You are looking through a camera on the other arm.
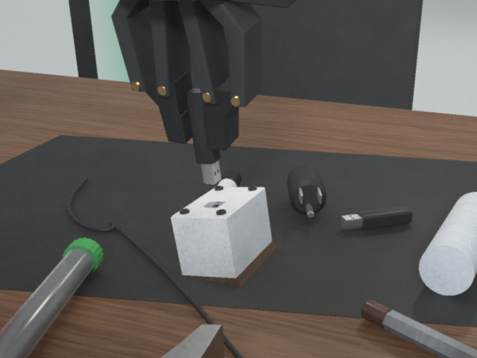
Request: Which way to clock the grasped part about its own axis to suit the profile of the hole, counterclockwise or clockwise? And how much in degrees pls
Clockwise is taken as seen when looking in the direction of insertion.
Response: Can't tell exactly from this view: somewhere between 6° clockwise and 26° counterclockwise. I'd look again from closer, or from another side.
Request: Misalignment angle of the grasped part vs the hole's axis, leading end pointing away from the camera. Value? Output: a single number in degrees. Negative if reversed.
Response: 5
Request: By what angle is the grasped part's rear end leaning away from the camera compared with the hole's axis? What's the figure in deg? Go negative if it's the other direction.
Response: -5
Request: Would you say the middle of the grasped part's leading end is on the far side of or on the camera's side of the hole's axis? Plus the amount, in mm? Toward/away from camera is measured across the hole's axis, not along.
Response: 3 mm to the far side
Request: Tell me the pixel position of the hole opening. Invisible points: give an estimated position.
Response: (213, 204)
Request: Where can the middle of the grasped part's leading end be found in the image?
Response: (212, 181)
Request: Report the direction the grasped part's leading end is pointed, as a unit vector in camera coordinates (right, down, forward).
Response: [0.06, 0.89, 0.44]
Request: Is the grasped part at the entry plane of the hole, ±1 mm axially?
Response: no
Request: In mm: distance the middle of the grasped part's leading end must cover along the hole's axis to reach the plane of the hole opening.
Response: 12 mm
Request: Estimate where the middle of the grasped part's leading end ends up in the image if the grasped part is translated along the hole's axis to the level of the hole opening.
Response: (215, 202)
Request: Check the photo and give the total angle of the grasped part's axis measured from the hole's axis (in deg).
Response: 5
